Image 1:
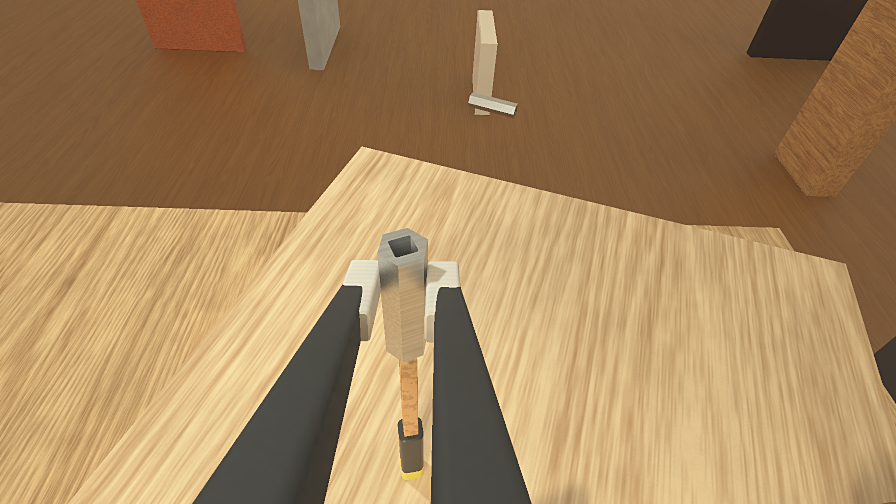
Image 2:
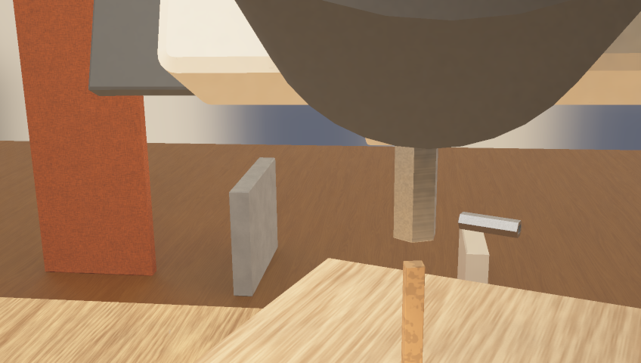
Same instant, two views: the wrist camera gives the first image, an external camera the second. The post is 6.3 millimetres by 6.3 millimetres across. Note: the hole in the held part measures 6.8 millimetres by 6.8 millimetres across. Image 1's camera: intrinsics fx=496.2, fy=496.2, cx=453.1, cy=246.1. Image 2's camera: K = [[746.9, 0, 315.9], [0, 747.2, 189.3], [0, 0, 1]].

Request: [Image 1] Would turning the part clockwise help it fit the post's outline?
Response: Yes.
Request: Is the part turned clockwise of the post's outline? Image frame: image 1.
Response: No.
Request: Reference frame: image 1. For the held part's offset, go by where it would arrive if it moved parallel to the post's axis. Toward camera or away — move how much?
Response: 2 mm away from the camera.
